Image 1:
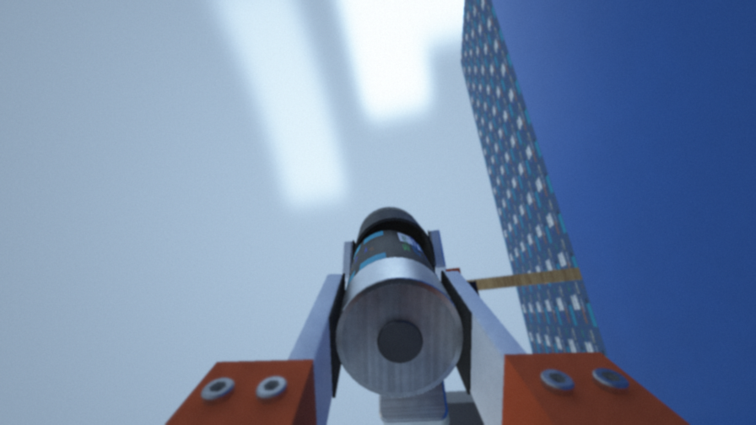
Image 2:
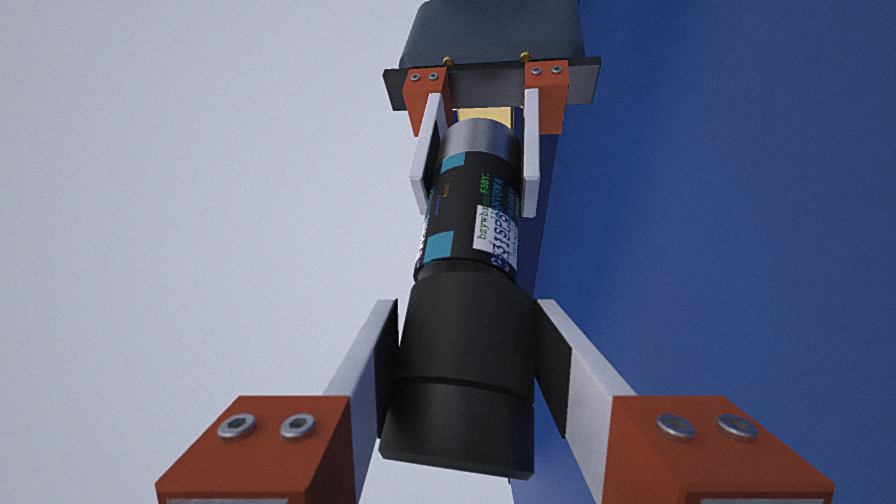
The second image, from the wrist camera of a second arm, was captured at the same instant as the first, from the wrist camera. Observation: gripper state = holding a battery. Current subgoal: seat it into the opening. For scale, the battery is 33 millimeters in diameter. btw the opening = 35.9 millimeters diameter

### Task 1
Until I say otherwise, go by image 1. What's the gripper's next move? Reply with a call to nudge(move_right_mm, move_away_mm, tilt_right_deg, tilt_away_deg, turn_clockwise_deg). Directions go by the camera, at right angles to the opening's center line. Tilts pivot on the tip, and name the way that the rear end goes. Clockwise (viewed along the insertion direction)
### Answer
nudge(2.8, -1.7, 0, 0, 0)
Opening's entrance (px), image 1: (393, 257)
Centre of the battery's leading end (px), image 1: (389, 265)
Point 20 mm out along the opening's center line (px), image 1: (396, 271)
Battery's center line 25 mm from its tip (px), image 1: (392, 286)
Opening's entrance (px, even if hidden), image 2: (471, 302)
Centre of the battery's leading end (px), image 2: (464, 285)
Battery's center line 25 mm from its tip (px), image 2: (471, 222)
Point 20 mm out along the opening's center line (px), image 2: (476, 248)
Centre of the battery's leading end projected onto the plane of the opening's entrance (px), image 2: (462, 298)
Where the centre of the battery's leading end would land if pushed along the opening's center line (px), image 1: (388, 262)
